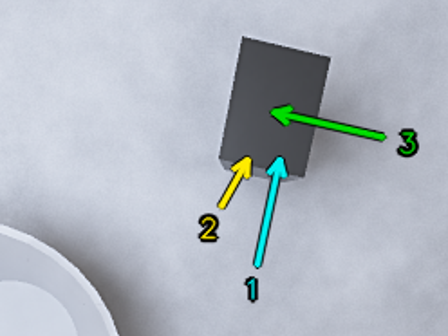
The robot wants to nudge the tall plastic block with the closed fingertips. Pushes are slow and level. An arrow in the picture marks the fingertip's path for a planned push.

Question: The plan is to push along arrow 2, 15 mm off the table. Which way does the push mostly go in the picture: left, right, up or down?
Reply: up

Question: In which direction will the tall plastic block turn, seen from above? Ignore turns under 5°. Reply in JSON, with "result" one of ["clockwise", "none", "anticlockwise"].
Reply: {"result": "none"}
